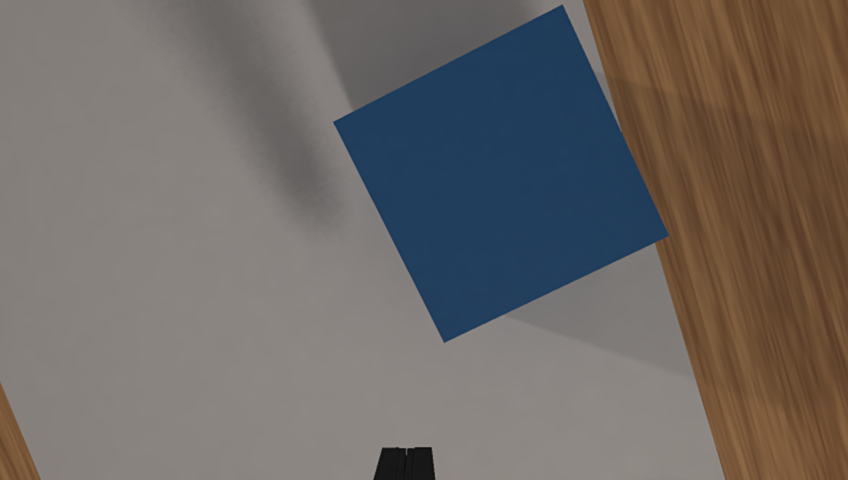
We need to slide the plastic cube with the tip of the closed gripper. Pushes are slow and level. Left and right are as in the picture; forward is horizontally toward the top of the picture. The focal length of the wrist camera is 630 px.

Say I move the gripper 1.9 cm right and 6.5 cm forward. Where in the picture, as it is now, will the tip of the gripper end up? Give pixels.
(482, 218)

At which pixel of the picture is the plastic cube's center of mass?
(491, 177)

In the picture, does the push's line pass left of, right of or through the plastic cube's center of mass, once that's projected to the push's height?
Through it

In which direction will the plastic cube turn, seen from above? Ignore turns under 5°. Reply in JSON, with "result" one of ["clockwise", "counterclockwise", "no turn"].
{"result": "no turn"}
